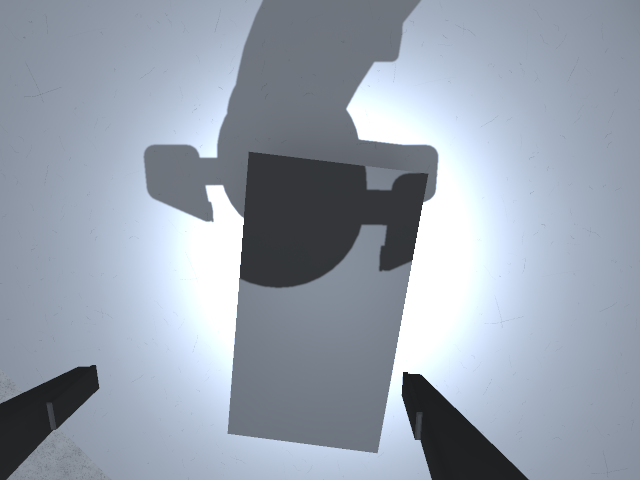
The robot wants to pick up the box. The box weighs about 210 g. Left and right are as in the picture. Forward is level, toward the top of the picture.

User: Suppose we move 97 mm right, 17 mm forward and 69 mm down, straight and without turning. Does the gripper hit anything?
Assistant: No
